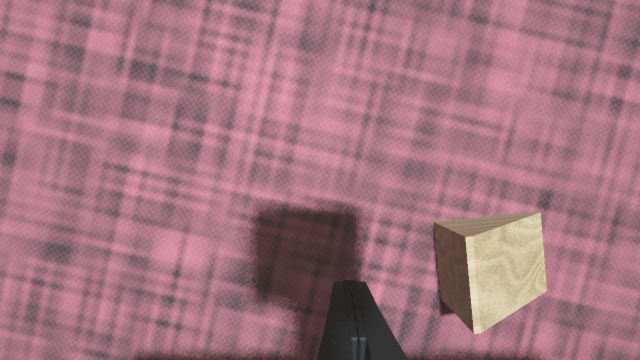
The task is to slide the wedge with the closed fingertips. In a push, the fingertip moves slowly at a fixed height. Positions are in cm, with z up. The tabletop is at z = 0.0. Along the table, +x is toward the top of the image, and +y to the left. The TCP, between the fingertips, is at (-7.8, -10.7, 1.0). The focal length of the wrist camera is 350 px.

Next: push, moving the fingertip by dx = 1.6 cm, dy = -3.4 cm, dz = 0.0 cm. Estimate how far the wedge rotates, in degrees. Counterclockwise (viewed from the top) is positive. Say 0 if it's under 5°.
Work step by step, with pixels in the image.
The push goes from (348, 290) to (453, 242).
In the image, it goes mostly right.
The center of mass is at (487, 263).
The push's line passes above the center of mass.
Pushing right, above the center of mass, turns it clockwise.
Answer: -9
